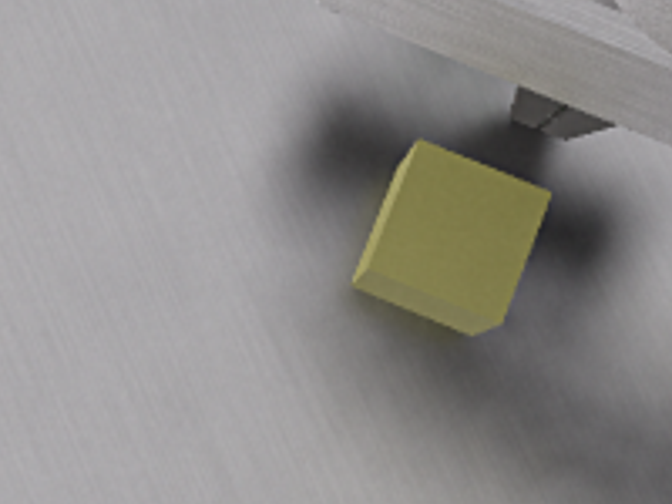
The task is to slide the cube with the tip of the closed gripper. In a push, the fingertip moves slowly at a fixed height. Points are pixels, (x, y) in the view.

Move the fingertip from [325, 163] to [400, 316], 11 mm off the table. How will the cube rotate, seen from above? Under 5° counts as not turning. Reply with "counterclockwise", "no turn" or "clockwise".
counterclockwise
